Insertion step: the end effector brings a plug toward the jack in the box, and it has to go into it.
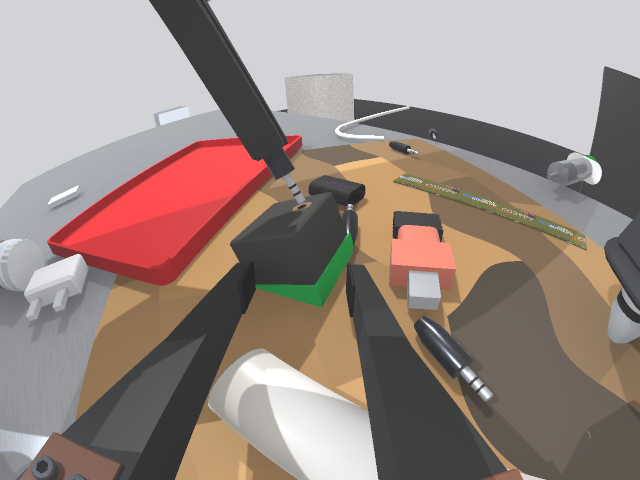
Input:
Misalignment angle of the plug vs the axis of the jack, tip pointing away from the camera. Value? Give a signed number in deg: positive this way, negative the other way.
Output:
-5.8
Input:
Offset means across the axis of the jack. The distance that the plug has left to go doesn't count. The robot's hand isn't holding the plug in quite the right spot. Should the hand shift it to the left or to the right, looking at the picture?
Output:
It should shift it to the left.
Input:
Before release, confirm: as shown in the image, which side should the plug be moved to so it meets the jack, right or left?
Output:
Left
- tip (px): (302, 202)
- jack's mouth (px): (301, 206)
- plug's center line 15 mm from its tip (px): (284, 172)
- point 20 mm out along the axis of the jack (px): (284, 163)
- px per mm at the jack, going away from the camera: 0.7
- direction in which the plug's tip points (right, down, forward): [0.49, 0.81, 0.33]
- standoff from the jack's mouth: 1.7 mm
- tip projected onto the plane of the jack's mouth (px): (303, 206)
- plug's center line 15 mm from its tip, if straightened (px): (289, 170)
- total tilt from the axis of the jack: 10.2°
